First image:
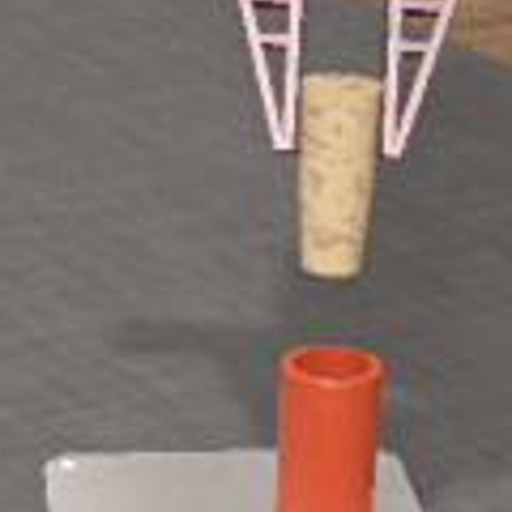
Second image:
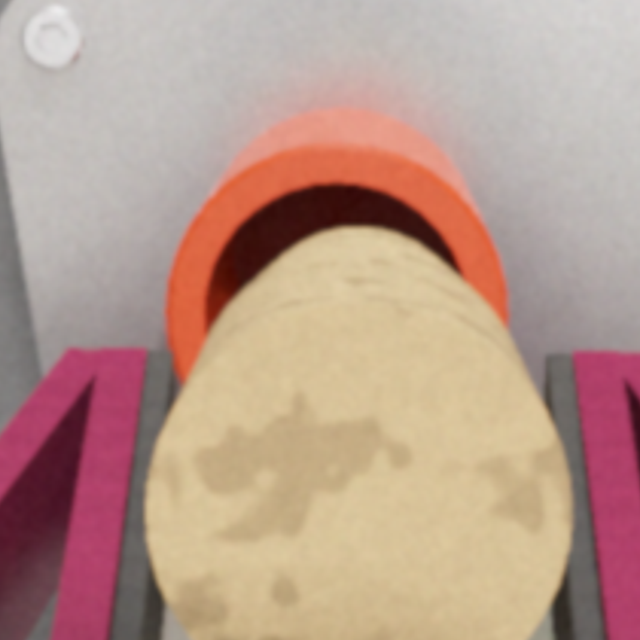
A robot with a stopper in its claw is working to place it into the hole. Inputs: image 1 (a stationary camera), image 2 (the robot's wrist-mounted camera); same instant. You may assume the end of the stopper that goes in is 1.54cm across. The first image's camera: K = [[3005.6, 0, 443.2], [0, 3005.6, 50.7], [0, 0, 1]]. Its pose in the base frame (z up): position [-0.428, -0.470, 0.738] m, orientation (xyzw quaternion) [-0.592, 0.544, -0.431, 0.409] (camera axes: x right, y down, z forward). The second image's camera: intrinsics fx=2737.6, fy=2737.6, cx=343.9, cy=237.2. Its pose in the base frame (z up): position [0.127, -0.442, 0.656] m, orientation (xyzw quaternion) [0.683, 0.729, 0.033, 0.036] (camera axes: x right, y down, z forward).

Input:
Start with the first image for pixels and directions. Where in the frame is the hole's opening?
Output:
(332, 363)
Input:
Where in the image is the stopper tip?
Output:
(331, 265)
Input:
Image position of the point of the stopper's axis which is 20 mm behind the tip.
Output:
(336, 172)
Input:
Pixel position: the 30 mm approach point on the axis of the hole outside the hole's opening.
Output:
(340, 228)
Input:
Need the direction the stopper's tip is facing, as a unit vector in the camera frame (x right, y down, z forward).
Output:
[-0.06, 0.96, 0.26]
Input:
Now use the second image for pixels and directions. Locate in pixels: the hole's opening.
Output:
(336, 314)
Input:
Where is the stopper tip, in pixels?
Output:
(358, 342)
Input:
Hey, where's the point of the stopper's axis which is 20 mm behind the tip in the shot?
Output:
(358, 417)
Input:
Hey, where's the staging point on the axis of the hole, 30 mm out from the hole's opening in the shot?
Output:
(330, 390)
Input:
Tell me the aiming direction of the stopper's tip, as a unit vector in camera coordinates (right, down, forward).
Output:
[0.00, -0.13, 0.99]
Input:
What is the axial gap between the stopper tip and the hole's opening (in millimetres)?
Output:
22.2
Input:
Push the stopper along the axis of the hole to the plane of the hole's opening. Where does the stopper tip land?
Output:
(359, 292)
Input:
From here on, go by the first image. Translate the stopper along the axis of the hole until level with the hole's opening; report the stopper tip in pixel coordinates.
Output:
(325, 365)
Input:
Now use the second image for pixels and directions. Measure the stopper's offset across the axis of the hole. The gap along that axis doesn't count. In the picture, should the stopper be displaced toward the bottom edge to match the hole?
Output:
Yes
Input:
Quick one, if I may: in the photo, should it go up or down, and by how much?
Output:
Down, 1.3 mm
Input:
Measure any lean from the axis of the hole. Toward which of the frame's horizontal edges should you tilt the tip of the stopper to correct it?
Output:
Toward the bottom edge
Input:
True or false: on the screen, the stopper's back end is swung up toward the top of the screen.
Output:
False
